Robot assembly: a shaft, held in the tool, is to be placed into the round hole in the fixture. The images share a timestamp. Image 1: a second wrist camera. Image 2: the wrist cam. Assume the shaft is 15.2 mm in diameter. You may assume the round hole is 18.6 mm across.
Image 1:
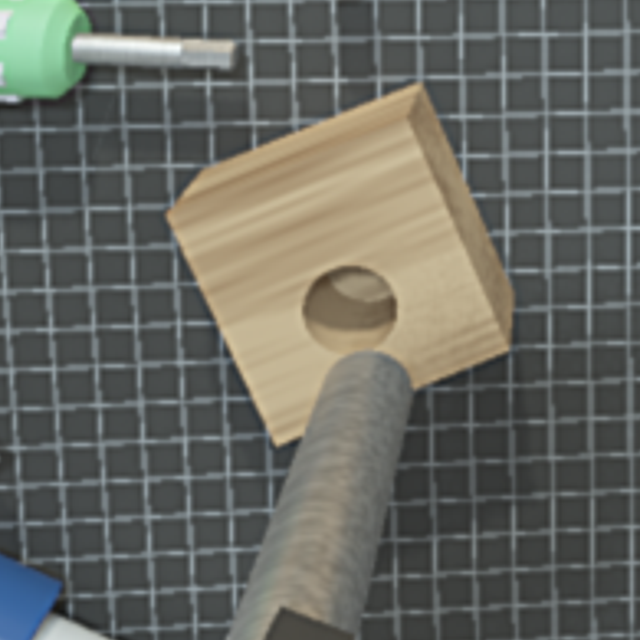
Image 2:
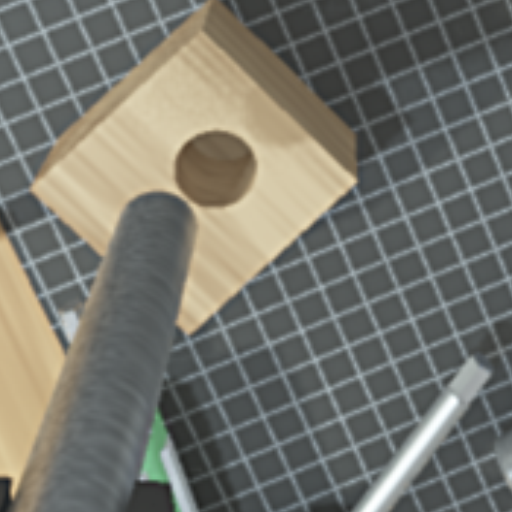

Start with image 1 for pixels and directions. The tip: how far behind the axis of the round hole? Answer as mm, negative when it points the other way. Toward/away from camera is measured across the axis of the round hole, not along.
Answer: -6.4
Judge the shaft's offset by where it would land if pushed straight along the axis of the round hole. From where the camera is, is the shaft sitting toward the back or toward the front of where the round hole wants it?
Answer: front
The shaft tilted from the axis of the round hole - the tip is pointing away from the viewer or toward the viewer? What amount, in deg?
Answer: 0°
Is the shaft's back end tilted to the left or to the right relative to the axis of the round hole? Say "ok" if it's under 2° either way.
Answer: ok
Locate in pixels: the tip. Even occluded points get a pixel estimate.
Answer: (368, 388)
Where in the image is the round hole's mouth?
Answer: (350, 310)
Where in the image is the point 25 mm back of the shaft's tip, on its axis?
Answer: (341, 477)
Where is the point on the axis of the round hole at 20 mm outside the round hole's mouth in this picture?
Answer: (330, 362)
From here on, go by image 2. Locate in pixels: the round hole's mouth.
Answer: (215, 169)
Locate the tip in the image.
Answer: (158, 224)
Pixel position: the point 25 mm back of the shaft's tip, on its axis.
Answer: (134, 303)
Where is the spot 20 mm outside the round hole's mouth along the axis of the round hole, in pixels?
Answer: (205, 216)
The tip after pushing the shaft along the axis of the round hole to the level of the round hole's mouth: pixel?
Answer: (184, 139)
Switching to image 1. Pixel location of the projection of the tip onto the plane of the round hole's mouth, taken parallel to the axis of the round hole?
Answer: (397, 291)
